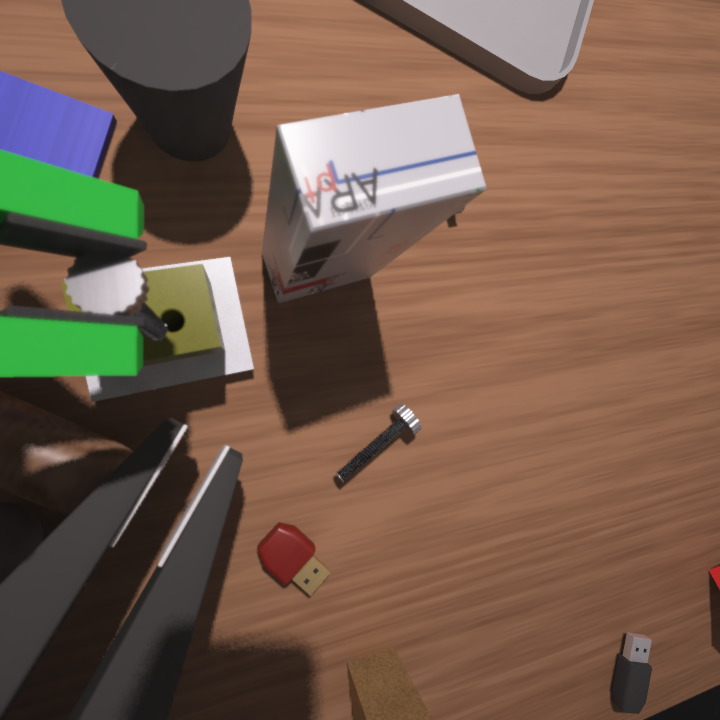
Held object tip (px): x=157, y=330
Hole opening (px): x=172, y=321
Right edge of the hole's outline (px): x=184, y=321
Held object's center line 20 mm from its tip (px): x=136, y=311
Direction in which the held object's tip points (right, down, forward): [-0.21, 0.18, 0.96]
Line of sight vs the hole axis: 11 degrees
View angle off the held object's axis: 19 degrees
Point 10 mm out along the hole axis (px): x=166, y=317
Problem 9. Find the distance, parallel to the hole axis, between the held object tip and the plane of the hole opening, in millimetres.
Can't tell exactly from nearly end-on: about 0 to 13 mm. A look from the side would settle it.
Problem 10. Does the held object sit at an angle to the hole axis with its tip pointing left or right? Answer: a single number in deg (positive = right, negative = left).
+3
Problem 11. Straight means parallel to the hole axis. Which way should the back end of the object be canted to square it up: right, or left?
It should be canted right.
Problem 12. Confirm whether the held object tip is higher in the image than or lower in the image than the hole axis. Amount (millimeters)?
4 mm lower
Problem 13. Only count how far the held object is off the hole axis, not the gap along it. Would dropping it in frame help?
No
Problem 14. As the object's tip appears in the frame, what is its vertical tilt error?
Tip tilted down
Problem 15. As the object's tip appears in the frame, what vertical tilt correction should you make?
Tip tilted up
